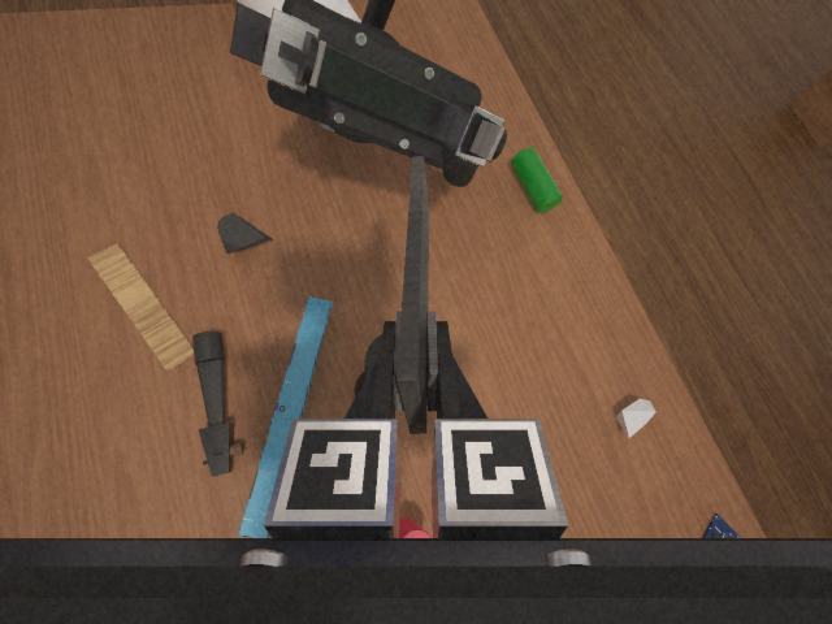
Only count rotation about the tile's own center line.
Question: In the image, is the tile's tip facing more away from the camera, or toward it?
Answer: Away
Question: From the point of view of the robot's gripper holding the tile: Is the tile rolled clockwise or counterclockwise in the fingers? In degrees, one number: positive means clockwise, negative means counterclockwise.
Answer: -5.8
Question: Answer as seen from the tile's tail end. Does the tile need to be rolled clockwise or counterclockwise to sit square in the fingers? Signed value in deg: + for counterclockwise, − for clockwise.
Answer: -5.8
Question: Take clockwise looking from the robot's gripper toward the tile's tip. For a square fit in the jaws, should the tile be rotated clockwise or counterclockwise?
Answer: Clockwise
